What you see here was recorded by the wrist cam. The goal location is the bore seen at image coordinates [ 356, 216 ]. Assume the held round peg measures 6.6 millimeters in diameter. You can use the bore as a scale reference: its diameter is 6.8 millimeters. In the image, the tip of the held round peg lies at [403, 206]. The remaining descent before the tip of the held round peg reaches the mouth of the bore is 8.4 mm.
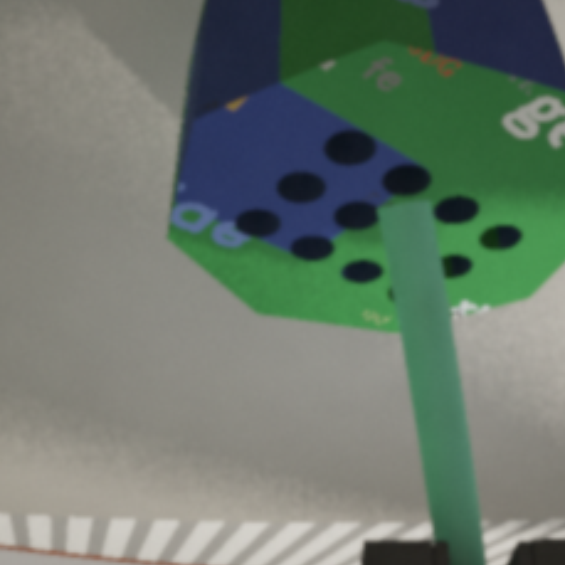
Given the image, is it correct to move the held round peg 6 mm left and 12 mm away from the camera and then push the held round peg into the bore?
Not yet. Tilt the held round peg's rear end 6.2° left and 32.4° towards the camera, pivoting on its leading end. Then make that move, and push it straight in.
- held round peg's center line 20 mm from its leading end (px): [432, 365]
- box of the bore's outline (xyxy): [333, 201, 380, 230]
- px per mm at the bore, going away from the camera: 4.3
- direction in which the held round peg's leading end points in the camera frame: [-0.18, -0.98, -0.09]
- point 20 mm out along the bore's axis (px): [363, 338]
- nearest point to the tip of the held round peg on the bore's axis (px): [359, 264]
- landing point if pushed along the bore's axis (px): [398, 156]
